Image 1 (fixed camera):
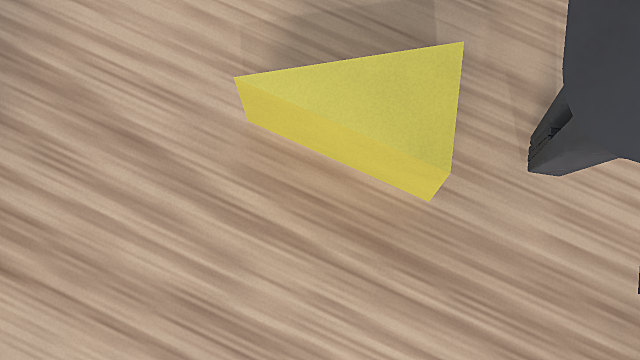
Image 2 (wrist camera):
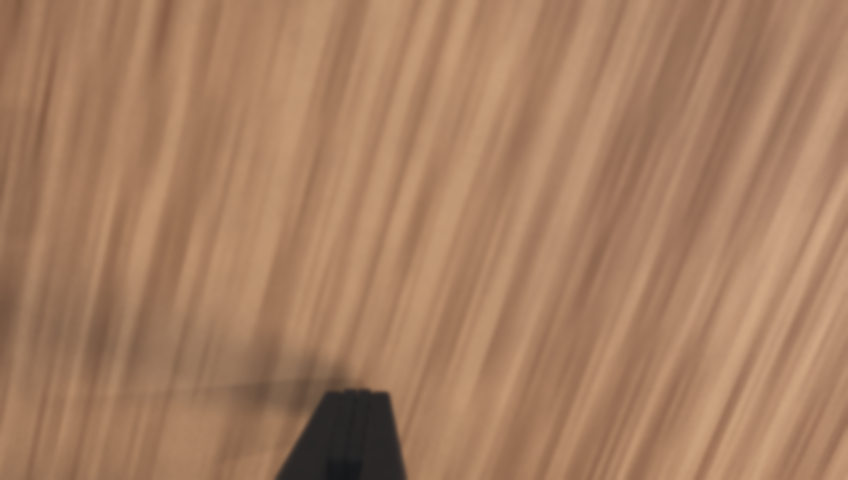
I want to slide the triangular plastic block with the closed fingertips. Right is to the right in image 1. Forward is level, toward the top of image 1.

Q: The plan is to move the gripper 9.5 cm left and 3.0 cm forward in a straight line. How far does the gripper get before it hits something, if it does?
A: About 2.8 cm
